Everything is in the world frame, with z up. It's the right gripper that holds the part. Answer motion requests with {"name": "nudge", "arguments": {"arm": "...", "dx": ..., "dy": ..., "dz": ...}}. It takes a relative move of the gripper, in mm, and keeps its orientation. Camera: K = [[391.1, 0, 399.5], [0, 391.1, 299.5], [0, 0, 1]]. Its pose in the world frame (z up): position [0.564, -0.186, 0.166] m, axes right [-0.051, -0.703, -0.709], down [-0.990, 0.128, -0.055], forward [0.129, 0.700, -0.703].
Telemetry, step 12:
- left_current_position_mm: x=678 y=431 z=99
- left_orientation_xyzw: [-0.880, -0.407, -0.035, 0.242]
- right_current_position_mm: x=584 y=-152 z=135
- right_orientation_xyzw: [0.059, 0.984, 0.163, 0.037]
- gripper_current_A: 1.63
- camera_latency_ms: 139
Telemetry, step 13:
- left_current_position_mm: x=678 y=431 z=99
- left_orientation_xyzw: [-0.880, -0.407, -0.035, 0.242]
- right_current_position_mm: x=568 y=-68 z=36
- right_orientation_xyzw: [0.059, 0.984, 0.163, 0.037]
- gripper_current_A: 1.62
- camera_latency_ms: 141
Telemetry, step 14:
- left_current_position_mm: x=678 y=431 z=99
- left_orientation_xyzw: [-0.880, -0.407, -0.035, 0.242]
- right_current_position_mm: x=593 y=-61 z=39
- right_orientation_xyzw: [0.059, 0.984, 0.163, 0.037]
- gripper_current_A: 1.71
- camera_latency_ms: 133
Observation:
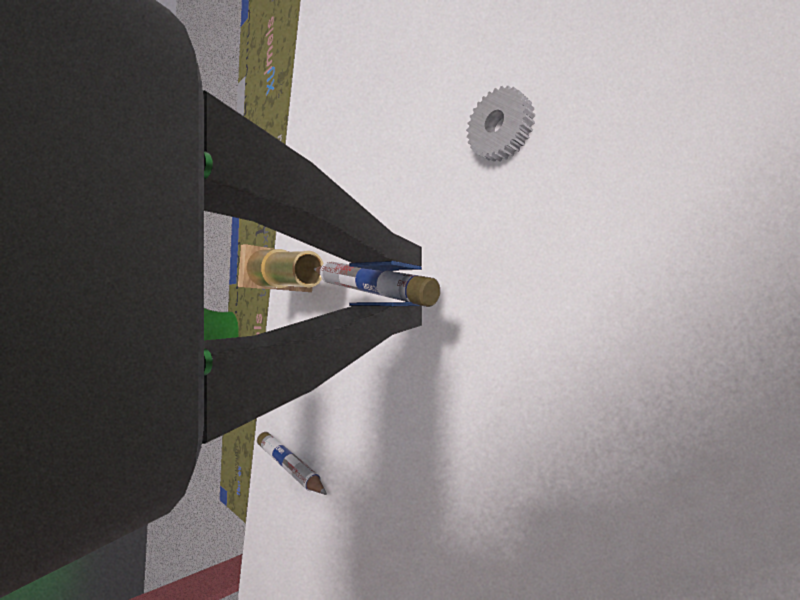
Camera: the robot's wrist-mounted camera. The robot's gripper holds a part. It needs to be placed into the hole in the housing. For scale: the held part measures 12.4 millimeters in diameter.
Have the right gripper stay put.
{"name": "nudge", "arguments": {"arm": "right", "dx": 0, "dy": 0, "dz": 0}}
